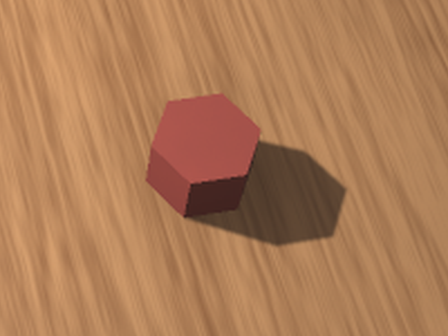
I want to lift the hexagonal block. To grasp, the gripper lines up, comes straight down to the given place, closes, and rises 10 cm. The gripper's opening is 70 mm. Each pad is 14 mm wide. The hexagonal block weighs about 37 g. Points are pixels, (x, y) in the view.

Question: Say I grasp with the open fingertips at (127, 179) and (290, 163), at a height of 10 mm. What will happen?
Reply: It's held firmly, and lifts cleanly.
